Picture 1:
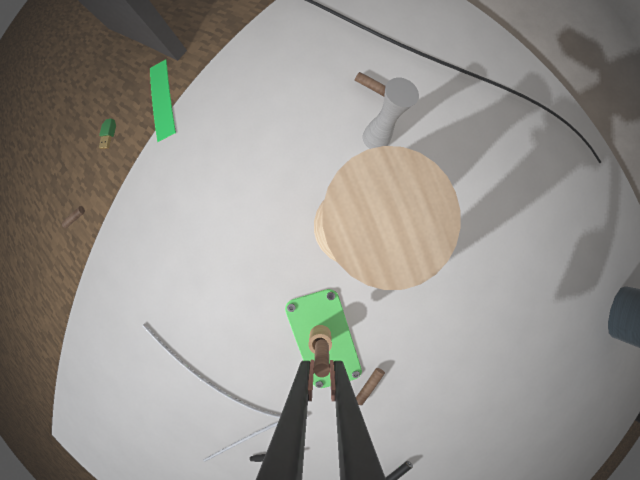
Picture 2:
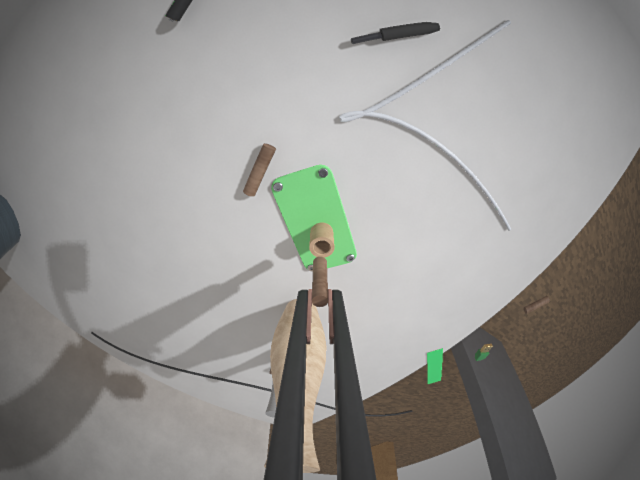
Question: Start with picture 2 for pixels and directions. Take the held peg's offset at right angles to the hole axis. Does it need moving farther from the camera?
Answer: No.
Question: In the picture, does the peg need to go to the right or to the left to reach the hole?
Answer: It needs to go to the right.
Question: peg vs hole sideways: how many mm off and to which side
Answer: 1.3 mm, left
